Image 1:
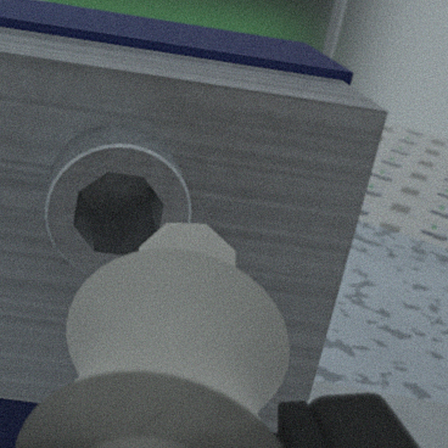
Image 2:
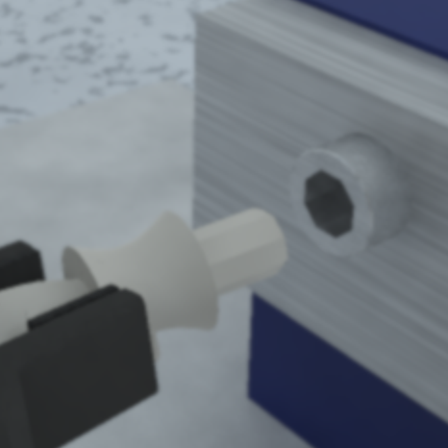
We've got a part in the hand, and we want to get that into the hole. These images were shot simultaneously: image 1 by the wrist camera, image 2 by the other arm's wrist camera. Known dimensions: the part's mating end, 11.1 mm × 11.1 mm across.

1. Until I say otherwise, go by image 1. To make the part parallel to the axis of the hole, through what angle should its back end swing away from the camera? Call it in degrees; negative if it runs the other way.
-1
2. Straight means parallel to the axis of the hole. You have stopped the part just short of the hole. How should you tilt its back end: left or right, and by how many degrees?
Right, 13°
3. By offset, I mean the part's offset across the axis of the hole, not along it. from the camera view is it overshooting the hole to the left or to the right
to the right
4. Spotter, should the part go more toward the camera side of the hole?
No
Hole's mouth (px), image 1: (118,214)
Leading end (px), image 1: (188,260)
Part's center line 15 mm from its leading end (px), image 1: (176,335)
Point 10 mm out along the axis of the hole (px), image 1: (121,244)
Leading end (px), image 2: (271,238)
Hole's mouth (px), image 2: (328,204)
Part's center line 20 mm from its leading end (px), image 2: (167,277)
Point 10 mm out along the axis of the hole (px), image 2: (288,222)
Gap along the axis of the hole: 20.7 mm
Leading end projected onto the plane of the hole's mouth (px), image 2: (356,200)
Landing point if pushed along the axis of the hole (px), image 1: (168,195)
